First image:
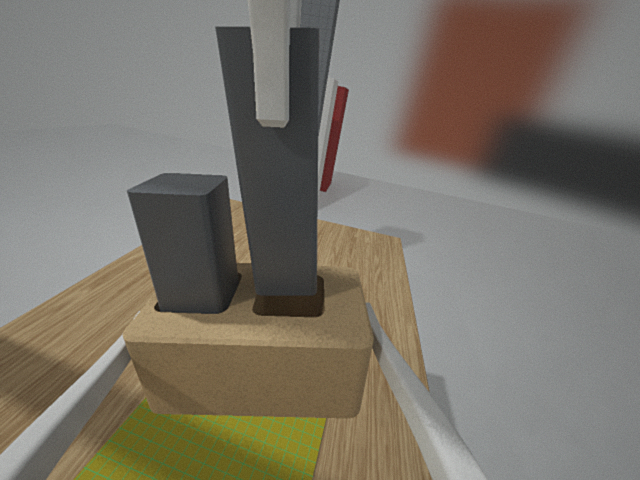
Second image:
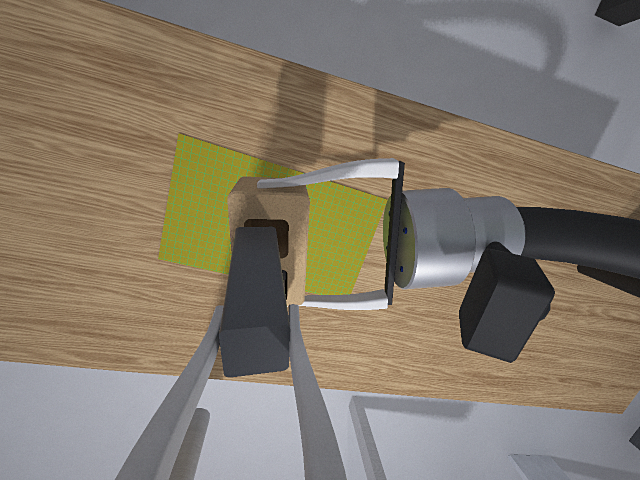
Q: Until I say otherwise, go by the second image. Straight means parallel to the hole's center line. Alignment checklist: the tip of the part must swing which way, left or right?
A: right

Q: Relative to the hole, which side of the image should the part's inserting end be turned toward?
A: Right

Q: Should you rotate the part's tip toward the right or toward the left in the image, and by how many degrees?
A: Toward the right, 6°

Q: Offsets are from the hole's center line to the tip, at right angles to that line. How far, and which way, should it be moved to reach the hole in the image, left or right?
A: 6.8 mm right

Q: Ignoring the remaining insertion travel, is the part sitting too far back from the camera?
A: Yes.

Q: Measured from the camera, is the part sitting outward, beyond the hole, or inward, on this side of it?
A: Outward

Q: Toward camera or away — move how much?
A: 3.1 mm toward the camera.
